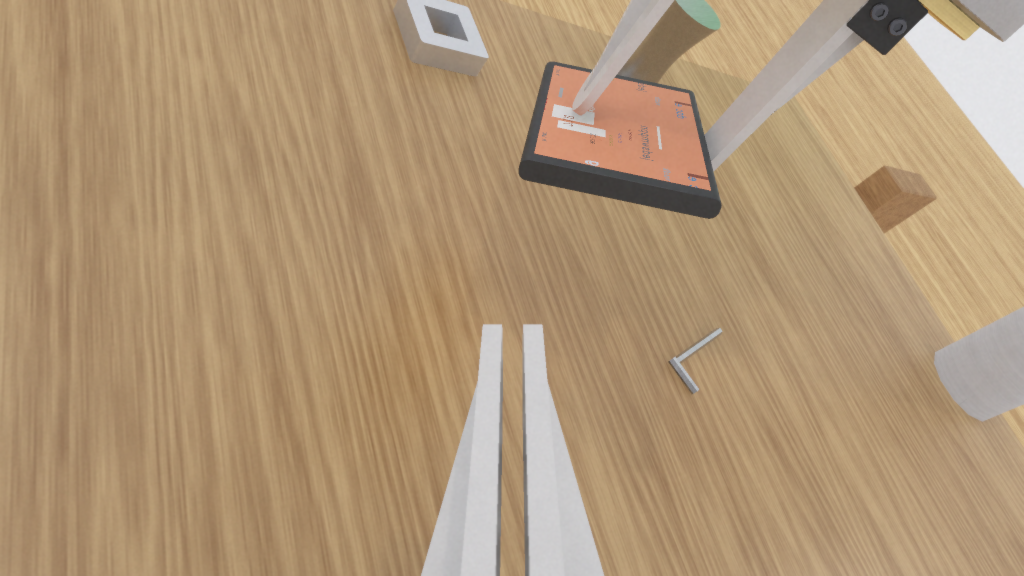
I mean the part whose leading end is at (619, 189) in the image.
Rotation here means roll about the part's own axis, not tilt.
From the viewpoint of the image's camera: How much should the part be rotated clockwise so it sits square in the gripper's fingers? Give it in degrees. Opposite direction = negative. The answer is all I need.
+23
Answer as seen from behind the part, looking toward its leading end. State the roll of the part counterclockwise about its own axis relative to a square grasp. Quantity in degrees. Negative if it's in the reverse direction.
-23
